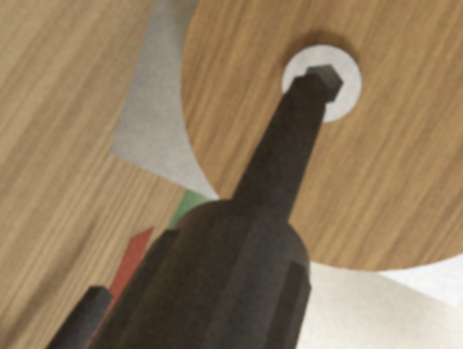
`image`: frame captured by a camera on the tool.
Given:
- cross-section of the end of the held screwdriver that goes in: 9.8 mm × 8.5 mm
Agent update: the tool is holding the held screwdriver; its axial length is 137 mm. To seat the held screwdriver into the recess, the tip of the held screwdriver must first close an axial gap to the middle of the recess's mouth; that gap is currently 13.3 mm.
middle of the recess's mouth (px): (321, 84)
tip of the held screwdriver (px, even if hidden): (308, 93)
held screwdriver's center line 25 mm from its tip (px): (291, 133)
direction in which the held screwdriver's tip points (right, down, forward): [0.28, -0.52, 0.81]
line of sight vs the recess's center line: 19°
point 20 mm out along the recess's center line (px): (309, 114)

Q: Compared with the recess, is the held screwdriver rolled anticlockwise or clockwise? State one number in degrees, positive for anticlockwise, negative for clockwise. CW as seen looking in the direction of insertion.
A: 3

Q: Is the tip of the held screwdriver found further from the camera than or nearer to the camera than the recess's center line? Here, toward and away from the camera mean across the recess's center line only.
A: nearer

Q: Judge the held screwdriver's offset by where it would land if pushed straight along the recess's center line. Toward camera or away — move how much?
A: 1.9 mm away from the camera.

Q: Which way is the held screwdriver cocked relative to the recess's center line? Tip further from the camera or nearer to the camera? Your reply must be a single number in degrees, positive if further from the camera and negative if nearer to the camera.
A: 1
